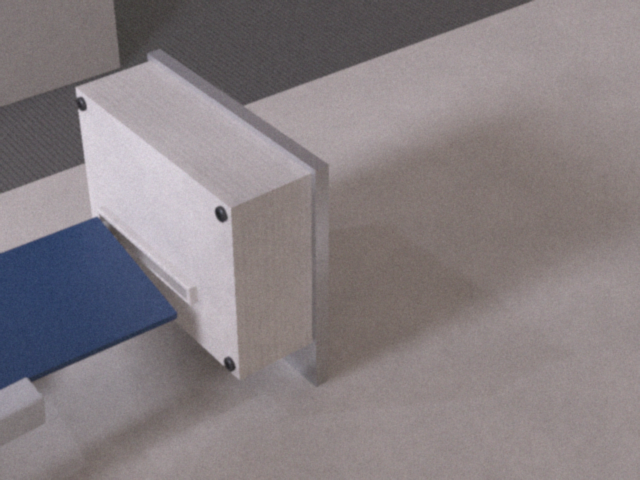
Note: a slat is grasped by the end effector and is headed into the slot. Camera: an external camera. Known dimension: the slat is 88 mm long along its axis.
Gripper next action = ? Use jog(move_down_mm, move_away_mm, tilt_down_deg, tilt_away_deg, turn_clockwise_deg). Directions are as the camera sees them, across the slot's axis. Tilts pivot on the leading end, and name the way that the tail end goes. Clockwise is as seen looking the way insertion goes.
jog(-3.2, 0.2, 2, -2, -9)
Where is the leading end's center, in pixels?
(136, 265)
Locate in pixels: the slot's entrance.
(141, 255)
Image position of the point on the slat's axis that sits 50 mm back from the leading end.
(30, 308)
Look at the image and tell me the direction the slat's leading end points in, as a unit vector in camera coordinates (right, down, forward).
[0.81, -0.35, 0.47]
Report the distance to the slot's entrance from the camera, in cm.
56.4 cm
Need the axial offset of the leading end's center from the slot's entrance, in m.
0.0041 m
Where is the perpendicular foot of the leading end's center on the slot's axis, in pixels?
(133, 258)
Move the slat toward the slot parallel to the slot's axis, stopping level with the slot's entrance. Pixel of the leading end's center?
(144, 261)
